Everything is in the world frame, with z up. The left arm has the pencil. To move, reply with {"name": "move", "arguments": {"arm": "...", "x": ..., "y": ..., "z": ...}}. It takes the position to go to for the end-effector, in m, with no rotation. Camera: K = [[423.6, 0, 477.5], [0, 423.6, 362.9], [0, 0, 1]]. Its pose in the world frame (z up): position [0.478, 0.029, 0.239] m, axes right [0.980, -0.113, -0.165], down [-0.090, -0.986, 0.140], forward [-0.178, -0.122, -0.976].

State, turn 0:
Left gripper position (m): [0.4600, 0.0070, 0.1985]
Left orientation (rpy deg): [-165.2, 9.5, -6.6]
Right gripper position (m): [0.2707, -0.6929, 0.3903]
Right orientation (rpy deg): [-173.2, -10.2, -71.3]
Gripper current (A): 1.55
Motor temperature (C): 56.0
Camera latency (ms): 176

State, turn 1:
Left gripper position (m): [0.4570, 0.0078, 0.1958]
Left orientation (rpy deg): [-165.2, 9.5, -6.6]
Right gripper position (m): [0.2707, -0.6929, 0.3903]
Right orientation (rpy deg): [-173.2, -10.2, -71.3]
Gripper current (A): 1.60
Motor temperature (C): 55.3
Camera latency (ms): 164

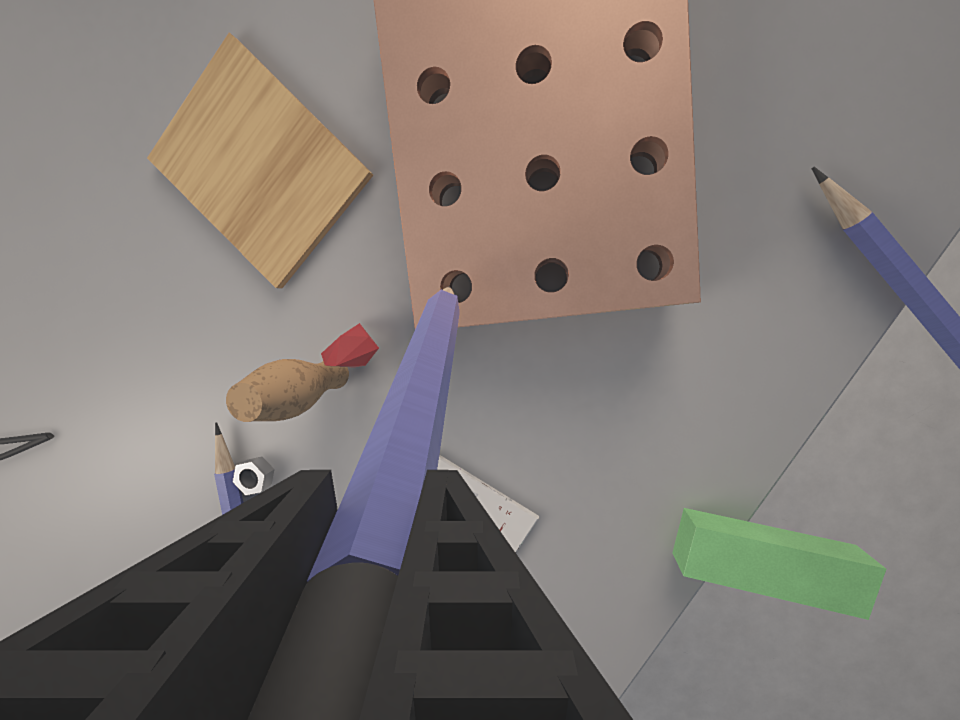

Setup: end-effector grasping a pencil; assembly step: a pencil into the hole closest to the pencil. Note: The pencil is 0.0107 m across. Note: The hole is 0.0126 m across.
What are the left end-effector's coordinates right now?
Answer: [0.4570, 0.0078, 0.1958]
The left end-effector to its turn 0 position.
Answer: {"name": "move", "arguments": {"arm": "left", "x": 0.4600, "y": 0.0070, "z": 0.1985}}
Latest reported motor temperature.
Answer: 55.3 C
